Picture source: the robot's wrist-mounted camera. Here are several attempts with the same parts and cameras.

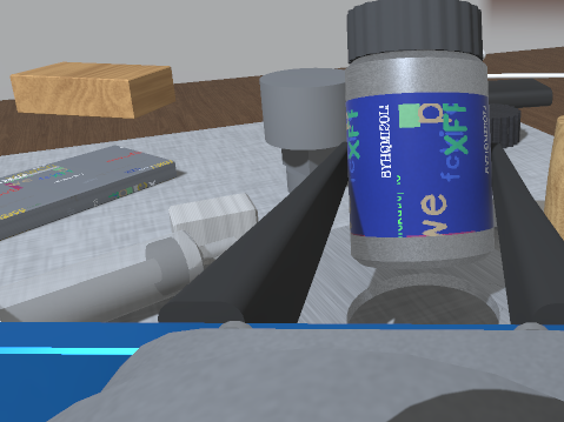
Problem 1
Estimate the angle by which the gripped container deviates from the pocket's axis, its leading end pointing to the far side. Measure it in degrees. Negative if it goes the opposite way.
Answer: -21

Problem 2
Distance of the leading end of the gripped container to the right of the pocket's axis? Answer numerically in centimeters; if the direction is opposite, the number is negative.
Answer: 0.01

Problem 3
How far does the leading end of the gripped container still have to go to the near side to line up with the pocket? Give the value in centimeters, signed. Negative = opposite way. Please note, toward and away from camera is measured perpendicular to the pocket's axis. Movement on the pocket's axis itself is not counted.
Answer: 0.69
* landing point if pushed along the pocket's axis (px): [423, 296]

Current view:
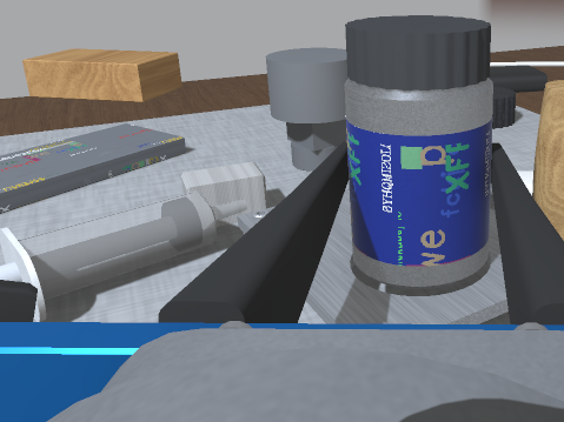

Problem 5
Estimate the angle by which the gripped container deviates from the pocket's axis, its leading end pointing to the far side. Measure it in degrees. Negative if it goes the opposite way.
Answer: 0

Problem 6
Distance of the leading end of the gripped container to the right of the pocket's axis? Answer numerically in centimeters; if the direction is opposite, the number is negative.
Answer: 0.00

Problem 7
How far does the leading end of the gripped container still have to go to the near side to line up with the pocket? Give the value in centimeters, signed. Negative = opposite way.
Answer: 0.00
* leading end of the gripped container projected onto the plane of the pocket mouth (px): [421, 258]

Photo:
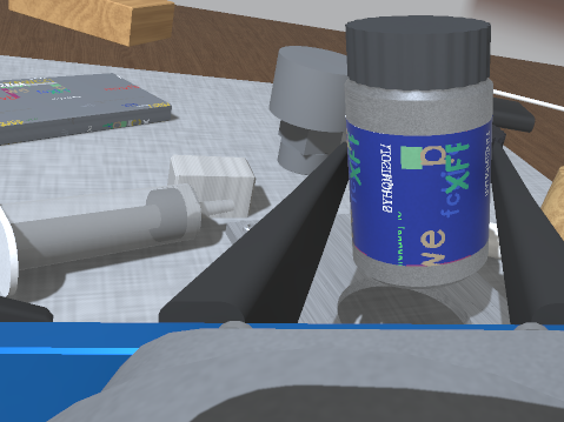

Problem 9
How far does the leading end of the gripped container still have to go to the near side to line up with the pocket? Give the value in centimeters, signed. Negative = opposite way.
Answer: 0.35
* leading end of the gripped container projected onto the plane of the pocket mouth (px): [406, 307]

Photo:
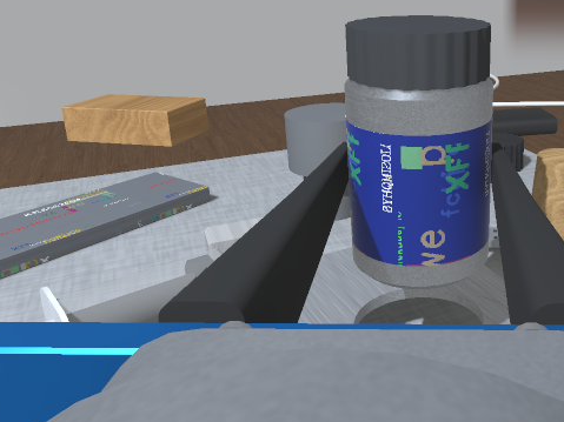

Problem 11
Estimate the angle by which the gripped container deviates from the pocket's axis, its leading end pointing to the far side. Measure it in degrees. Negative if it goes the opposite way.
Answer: 2

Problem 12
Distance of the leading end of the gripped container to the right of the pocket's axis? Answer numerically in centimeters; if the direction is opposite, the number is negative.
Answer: 0.09

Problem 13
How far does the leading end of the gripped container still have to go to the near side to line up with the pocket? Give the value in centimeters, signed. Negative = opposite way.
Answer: -0.72
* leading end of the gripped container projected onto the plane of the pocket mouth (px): [422, 334]

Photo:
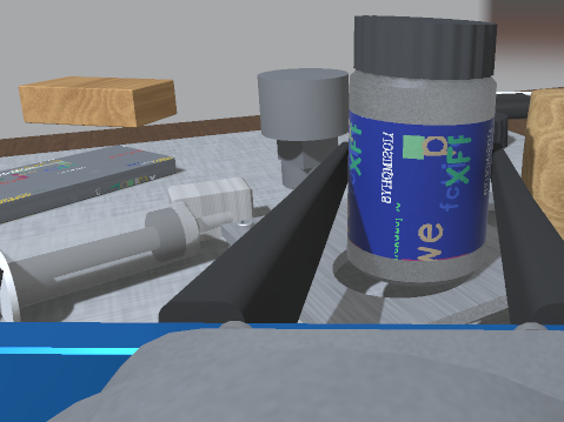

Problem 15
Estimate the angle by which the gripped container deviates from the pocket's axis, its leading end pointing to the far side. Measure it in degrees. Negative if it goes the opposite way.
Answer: -1

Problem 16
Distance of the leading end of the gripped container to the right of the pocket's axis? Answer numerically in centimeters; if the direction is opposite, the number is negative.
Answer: 0.28

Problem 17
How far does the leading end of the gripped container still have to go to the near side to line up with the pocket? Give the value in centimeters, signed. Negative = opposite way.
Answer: 0.03
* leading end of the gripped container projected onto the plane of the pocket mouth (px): [415, 262]

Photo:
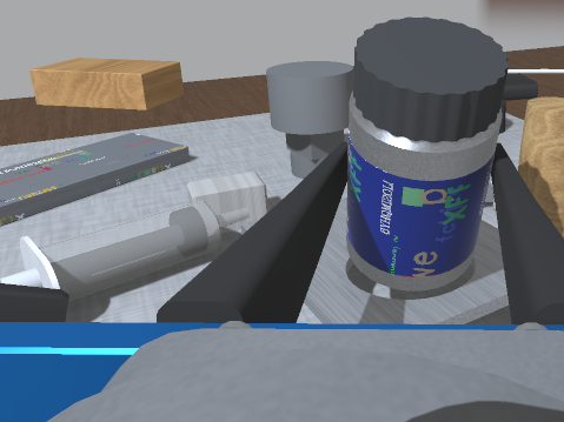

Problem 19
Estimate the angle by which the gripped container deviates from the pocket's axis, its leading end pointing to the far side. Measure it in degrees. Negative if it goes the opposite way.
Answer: 20

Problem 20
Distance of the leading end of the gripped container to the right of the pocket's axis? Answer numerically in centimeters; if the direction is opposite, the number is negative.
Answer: 0.00

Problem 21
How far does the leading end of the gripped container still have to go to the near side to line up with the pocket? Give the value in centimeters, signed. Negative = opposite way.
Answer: -0.27
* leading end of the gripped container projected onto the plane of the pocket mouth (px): [411, 268]

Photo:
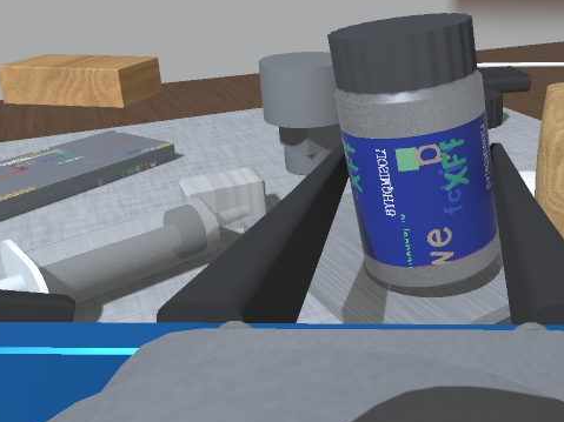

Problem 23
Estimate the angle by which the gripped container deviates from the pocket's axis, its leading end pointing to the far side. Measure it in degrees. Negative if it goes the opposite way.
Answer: 0

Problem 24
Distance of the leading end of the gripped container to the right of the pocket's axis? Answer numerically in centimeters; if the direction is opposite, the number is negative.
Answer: 0.02

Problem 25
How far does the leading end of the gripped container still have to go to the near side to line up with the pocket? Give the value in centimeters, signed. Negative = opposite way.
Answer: -0.22
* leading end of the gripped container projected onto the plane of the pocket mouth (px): [433, 263]

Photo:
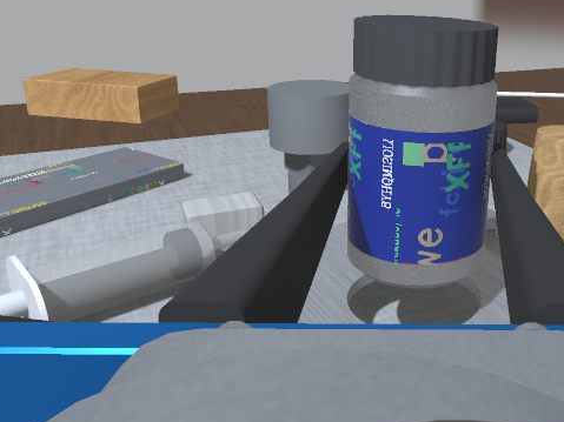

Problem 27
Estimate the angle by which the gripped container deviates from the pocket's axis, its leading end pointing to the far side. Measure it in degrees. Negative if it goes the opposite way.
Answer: 0

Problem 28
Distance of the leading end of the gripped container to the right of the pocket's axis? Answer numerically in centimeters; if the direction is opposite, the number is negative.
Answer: 0.00

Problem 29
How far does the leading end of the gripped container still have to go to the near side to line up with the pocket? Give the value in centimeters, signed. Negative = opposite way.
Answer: -0.46
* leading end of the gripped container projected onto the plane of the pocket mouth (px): [414, 304]
